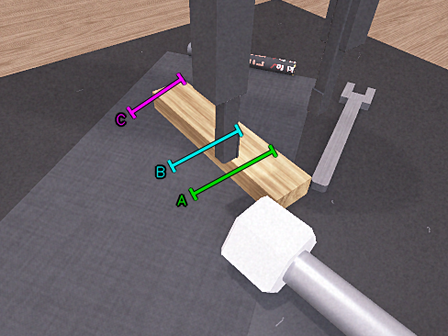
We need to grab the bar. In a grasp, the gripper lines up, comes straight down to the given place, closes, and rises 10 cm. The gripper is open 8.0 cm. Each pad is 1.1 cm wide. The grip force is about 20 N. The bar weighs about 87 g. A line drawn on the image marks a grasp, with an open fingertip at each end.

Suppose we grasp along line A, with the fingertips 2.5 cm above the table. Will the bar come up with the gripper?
No.
